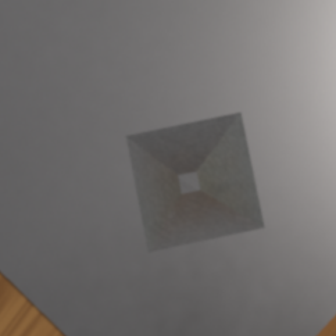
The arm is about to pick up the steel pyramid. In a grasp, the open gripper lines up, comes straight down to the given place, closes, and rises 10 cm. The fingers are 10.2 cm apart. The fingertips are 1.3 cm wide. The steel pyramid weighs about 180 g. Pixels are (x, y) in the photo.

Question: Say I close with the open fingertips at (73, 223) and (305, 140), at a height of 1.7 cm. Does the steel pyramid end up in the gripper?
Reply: No.
